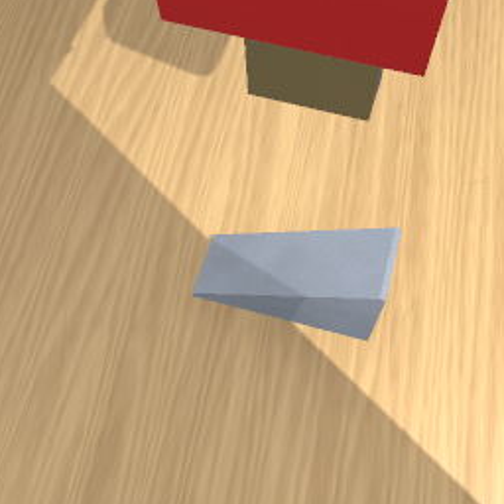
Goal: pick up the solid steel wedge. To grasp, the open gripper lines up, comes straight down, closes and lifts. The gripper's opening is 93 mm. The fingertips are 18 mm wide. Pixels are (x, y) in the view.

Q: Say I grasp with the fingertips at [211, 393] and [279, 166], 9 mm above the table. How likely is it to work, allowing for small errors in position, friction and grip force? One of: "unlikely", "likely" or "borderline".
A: likely
